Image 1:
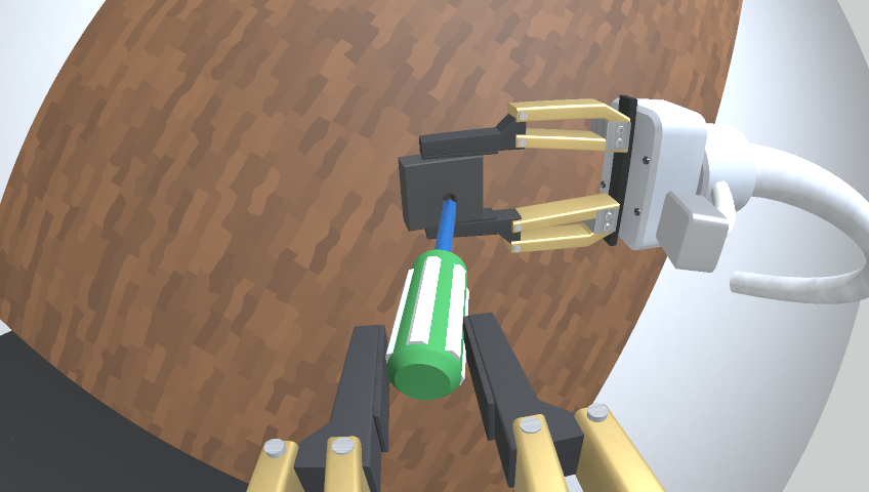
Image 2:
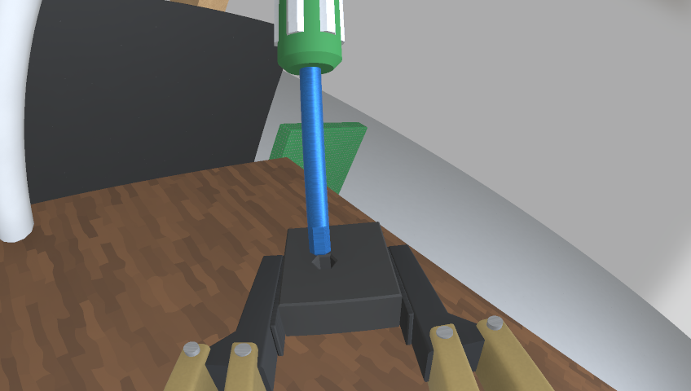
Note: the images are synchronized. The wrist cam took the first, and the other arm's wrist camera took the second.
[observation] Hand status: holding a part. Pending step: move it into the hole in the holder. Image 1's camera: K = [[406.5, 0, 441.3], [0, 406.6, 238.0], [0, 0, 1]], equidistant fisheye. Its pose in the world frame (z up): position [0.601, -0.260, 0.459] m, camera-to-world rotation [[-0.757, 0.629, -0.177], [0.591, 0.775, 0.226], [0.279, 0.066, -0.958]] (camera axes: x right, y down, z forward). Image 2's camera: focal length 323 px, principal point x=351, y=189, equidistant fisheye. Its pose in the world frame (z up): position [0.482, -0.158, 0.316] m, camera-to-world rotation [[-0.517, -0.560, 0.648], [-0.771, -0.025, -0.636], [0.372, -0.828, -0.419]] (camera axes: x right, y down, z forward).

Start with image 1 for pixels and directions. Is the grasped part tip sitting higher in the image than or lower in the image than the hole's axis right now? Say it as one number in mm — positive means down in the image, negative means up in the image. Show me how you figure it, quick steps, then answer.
Tip at x=449, y=205, hole at x=449, y=200
Gap along the axis ≈ 3.5 mm
Pushed straight in, it lands at x=448, y=202
Its miss has a component of 2.0 px down in the image
Scale that way ≈ 1.65 px/mm
Offset = 2.0 / 1.65 = 1.2 mm
Final answer: 1.2

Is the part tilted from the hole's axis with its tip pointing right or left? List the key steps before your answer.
Tip at x=449, y=205
50 mm back along its center line: x=442, y=252
If it were straight, that would be at x=483, y=250
The difference has a component of 39.0 px left
At about 2.17 px/mm, that's 39.0 / 2.17 = 18.0 mm
Its tail end leans asin(18.0 / 50) = 21° that way, so its tip points right
Final answer: right

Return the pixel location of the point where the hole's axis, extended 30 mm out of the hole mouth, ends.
x=467, y=224

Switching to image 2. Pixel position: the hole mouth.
x=324, y=261

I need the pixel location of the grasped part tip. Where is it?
x=320, y=252

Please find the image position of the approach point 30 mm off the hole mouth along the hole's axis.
x=316, y=185

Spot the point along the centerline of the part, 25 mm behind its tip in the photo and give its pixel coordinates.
x=315, y=182

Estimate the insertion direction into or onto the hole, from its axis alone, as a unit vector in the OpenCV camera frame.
[0.04, 0.89, 0.45]

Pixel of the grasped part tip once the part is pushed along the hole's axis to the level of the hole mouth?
x=321, y=260

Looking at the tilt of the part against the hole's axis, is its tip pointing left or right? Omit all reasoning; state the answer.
left
